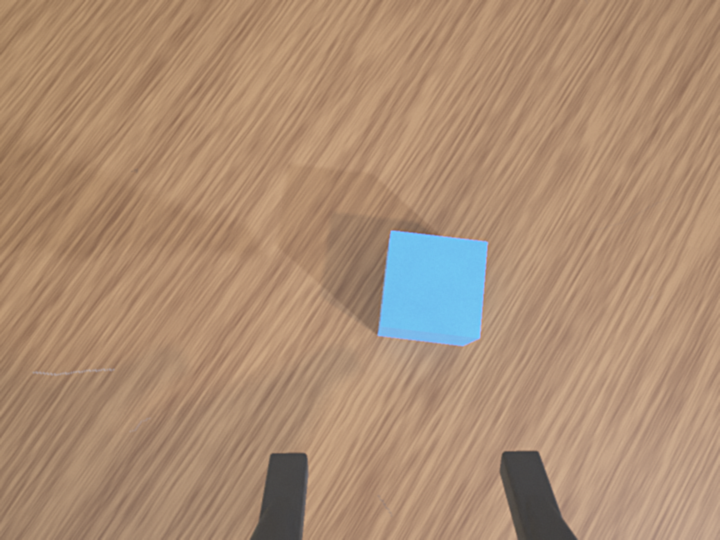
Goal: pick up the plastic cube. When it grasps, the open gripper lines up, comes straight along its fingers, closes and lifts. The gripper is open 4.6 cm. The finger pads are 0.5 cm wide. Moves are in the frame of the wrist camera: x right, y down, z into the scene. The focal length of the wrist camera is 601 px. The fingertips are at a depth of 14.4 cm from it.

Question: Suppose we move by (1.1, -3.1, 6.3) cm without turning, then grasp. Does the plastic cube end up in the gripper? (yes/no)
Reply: yes

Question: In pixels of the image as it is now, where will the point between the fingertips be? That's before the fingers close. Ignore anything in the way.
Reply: (422, 314)

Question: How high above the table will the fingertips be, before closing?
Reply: 1.0 cm

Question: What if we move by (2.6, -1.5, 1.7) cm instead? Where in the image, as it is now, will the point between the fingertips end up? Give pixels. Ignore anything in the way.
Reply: (497, 387)

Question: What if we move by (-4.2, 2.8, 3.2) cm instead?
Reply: (252, 522)

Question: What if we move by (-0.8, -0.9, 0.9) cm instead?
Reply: (368, 414)
